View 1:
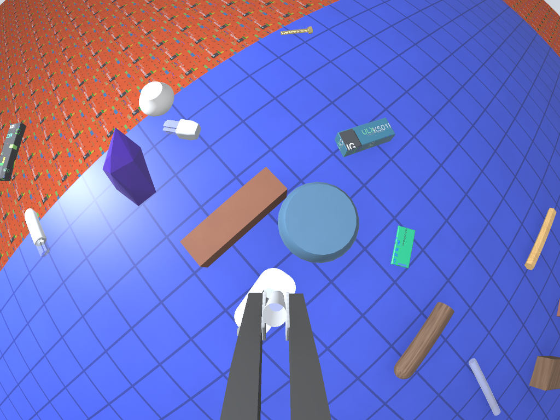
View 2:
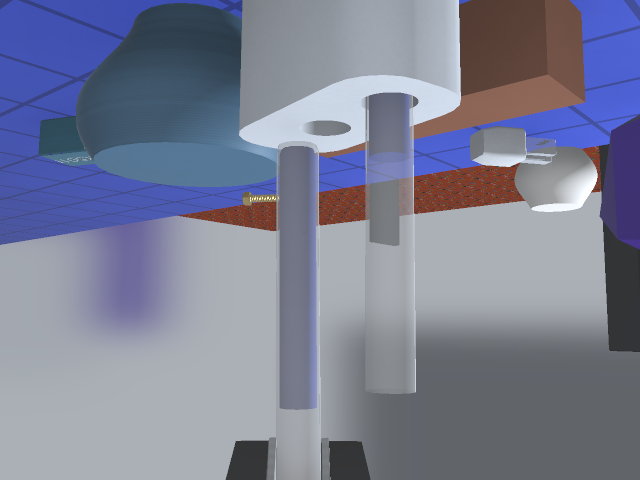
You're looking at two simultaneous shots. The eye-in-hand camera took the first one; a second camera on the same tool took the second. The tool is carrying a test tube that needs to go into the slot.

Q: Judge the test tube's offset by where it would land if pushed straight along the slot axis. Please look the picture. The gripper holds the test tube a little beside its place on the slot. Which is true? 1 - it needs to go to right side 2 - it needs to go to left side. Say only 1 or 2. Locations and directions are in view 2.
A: 1
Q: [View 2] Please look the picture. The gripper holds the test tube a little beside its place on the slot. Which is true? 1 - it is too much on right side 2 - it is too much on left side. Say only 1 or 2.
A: 2
